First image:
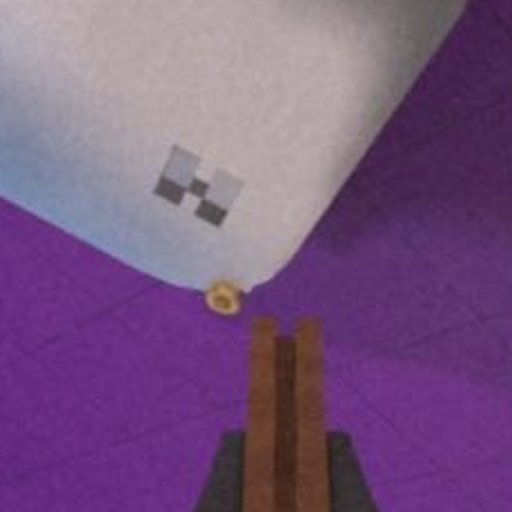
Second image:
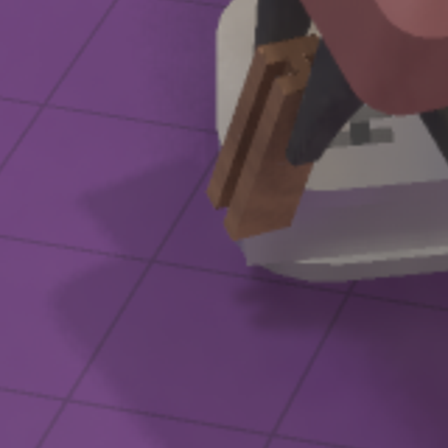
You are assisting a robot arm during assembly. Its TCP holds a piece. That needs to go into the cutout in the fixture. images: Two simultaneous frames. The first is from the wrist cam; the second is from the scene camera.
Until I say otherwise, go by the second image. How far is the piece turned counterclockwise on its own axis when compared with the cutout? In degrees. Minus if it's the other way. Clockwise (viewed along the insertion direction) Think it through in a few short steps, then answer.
Across its tip, its midline runs from (218, 218) to (276, 203)
Matched to the cutout, that would run from (215, 207) to (279, 214)
So it's rolled about 25° counterclockwise
Answer: 25
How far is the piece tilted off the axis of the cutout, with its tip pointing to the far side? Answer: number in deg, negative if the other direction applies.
13
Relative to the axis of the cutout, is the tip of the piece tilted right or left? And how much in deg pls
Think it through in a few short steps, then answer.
Tip at (247, 210)
30 mm back along its center line: (287, 99)
If it were straight, that would be at (232, 72)
The difference has a component of 52.8 px right
At about 6.15 px/mm, that's 52.8 / 6.15 = 8.6 mm
Its tail end leans asin(8.6 / 30) = 17° that way, so its tip points left
Answer: 17° left
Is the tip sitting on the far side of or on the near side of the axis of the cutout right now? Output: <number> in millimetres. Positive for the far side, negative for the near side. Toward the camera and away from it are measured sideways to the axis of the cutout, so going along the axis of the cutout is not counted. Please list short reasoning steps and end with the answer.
The second image: tip at (247, 210), cutout at (359, 124)
The first image: tip at (285, 342), cutout at (197, 187)
Let g be the gap along the axis, d the offset away from the second image's camera, and s the offset to the right in the second image
s ≈ -20.4 mm
In the second image it looks -12.7 mm out along the axis: 0.78 g + 0.62 d + 0.01 s = -12.7
In the first image it looks 24.8 mm across the axis (right is positive): -1.0 d - 0.08 s = 24.8
Solving: g = 2.4 mm, d = -23.2 mm
Answer: -23.2
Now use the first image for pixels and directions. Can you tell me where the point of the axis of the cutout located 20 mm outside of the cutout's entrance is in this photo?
(142, 283)
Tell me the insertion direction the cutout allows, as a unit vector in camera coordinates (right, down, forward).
[0.37, -0.71, 0.60]
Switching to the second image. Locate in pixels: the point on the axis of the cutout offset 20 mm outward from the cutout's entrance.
(351, 35)
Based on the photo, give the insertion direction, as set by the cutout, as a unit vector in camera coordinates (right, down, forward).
[-0.03, 0.83, 0.55]
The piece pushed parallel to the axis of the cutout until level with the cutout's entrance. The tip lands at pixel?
(249, 222)
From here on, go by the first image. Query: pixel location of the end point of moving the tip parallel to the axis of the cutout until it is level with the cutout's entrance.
(290, 330)
